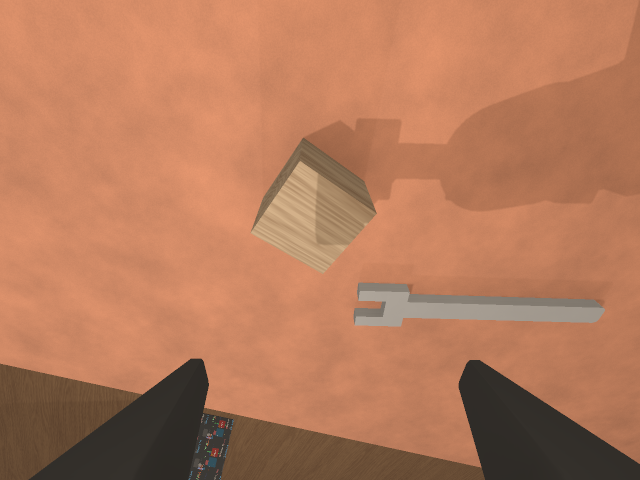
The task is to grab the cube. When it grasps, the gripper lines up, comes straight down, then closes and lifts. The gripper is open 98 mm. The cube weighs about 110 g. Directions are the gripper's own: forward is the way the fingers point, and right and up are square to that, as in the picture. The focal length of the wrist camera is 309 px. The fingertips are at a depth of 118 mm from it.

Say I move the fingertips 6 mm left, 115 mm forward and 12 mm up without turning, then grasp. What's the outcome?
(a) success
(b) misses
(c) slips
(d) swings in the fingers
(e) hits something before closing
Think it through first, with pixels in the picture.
Open fingertips: (245, 210) and (389, 212)
Their height above the table: 39 mm
Way in: clear.
The fingers overlap it by 18 mm from their tips.
Width at the pads: 78 mm
Once gripped, the pads press on it head-on.
Weight: about 110 g
Center of mass: (312, 204), 1 mm horizontally from the middle of where it's gripped
The pads can hold that.
Answer: a

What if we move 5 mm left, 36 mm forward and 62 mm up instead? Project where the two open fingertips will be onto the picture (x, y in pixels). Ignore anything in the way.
(195, 180) and (454, 185)

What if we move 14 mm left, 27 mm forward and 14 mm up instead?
(186, 295) and (413, 297)

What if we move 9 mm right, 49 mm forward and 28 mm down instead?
(256, 326) and (429, 328)

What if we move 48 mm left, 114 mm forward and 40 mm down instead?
(196, 272) and (325, 274)
